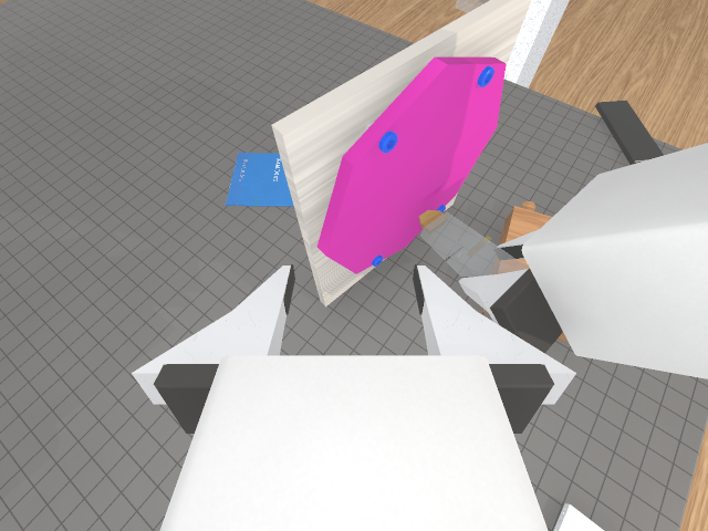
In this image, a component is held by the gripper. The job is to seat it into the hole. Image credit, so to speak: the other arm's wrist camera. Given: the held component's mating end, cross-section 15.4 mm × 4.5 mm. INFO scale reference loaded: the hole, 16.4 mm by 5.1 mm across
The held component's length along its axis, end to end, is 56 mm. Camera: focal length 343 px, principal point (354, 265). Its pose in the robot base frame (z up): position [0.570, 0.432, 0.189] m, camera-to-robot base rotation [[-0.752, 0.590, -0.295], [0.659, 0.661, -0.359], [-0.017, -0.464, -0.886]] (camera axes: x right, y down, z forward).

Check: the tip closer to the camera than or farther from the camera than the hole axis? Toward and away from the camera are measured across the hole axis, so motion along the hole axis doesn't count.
farther
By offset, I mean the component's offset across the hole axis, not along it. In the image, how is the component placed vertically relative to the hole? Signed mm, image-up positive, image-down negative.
-10.7 mm
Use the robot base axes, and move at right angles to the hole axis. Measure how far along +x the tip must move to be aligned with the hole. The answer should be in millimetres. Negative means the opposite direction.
-4.0
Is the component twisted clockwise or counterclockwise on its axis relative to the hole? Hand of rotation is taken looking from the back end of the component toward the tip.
clockwise
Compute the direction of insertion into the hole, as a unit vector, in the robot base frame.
[0.00, -1.00, 0.00]
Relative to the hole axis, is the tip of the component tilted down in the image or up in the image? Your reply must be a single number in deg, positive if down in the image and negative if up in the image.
0
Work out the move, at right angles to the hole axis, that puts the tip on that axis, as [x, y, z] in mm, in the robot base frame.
[-4.0, 0.0, 12.9]
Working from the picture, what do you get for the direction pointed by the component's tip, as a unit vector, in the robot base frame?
[0.00, -1.00, 0.00]
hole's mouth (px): (432, 194)
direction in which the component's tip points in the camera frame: [-0.66, -0.66, 0.36]
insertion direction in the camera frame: [-0.66, -0.66, 0.36]
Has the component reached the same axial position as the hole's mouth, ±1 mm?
yes
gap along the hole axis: 0.2 mm
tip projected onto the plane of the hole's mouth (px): (422, 214)
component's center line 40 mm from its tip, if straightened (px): (482, 264)
